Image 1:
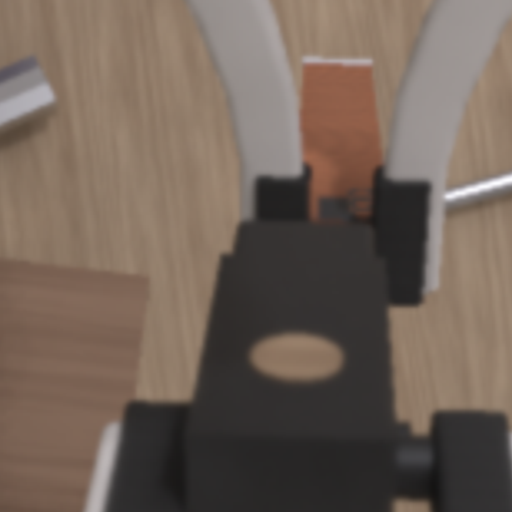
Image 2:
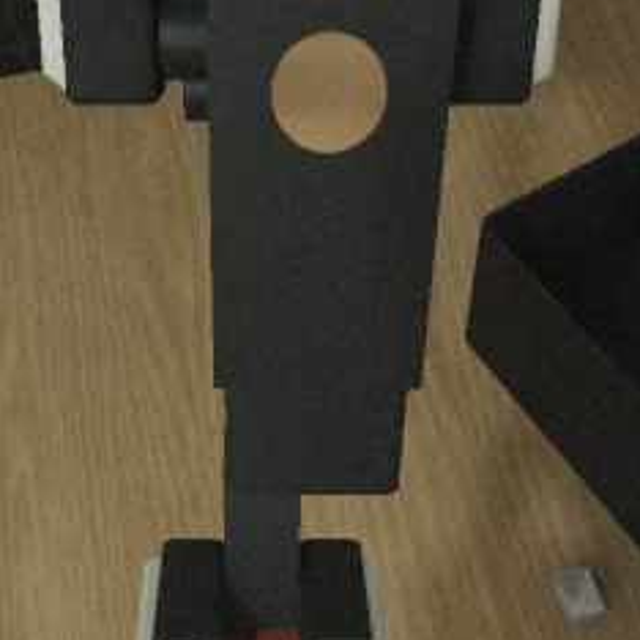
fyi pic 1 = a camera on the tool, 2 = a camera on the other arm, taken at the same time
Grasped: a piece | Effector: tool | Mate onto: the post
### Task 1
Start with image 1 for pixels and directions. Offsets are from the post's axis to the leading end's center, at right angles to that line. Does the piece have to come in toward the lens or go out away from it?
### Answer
out
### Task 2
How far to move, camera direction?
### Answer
7.6 mm away from the camera.
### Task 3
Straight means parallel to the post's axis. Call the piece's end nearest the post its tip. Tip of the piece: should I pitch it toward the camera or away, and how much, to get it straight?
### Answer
Away, 2.8°
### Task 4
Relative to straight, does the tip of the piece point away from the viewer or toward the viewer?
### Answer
toward
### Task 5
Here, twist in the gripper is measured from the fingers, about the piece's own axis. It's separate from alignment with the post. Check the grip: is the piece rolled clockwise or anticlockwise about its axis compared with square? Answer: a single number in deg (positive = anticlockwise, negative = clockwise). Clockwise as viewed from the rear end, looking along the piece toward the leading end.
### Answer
0.0
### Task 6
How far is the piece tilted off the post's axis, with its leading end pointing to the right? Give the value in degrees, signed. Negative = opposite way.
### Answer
+0.3
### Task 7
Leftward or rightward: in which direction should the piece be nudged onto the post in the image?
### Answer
Rightward
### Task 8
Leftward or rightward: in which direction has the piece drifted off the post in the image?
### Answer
Leftward
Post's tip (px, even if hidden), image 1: (339, 342)
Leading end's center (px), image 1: (303, 296)
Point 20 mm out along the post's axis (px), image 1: (340, 420)
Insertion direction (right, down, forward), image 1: [0.01, -0.44, 0.90]
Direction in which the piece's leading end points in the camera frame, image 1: [0.02, -0.48, 0.87]
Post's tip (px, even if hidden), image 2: (262, 437)
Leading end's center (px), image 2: (308, 442)
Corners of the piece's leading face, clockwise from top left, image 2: (230, 395), (380, 396), (399, 496), (225, 496)
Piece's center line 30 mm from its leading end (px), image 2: (320, 113)
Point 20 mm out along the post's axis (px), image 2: (262, 252)
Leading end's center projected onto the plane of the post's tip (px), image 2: (307, 480)
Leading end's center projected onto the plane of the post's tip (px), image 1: (304, 281)
